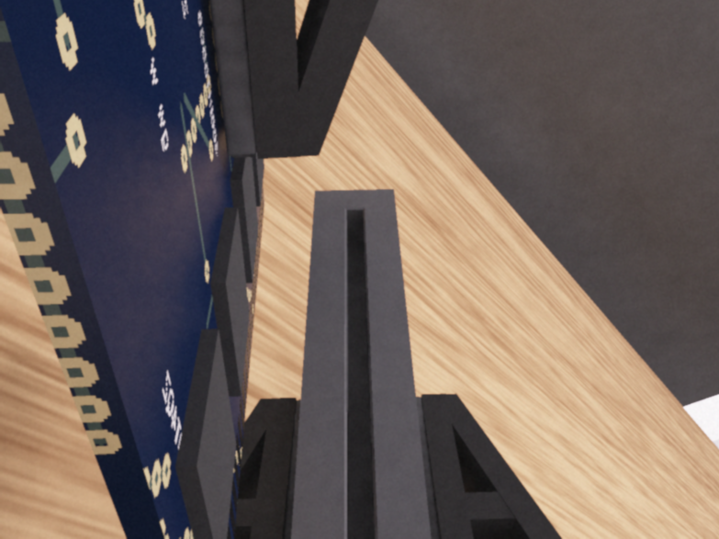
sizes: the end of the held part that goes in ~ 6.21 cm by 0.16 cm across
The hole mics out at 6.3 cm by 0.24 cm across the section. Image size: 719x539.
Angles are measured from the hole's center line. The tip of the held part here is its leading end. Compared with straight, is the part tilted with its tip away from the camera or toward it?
It's tilted with its tip toward the camera.
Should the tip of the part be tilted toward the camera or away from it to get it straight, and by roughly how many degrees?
Away from the camera, 4°
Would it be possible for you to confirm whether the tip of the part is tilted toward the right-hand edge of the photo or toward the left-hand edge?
It is tilted toward the left-hand edge.
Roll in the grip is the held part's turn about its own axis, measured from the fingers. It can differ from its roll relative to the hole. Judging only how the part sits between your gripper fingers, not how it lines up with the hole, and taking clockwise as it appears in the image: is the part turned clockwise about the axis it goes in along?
Yes
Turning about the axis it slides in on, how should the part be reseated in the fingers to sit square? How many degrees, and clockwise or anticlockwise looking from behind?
5 degrees anticlockwise
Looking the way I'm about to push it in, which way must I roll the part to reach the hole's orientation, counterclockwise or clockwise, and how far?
Clockwise, 3°.
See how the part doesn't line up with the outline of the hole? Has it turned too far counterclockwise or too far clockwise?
counterclockwise
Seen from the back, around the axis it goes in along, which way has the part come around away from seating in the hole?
Counterclockwise
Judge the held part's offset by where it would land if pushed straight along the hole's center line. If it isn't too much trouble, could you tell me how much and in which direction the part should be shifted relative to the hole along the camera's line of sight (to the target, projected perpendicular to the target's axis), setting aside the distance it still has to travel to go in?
3.0 mm toward the camera
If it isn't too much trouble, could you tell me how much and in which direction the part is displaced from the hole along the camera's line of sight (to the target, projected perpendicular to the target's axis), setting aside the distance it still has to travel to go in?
3.0 mm away from the camera
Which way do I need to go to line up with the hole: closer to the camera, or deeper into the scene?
Closer to the camera.
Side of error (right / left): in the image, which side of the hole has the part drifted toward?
Left
